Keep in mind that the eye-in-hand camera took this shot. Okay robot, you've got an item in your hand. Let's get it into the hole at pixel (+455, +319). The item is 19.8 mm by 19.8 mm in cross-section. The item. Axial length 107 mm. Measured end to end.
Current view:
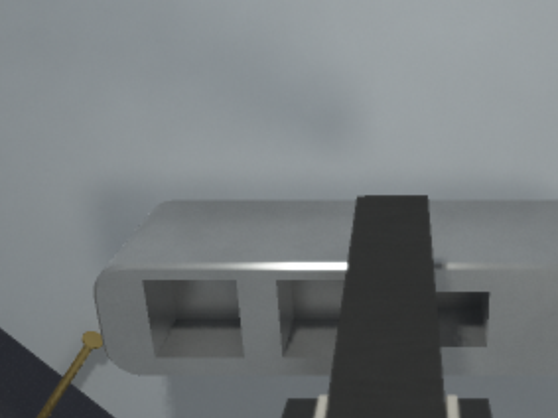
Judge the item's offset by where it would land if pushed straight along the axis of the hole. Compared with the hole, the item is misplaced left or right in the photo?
Left

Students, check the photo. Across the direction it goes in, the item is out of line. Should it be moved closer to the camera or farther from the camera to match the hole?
Farther

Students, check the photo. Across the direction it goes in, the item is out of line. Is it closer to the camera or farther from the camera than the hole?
Closer

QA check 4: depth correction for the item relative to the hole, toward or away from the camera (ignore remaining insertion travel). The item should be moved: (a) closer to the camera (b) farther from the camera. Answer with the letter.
b
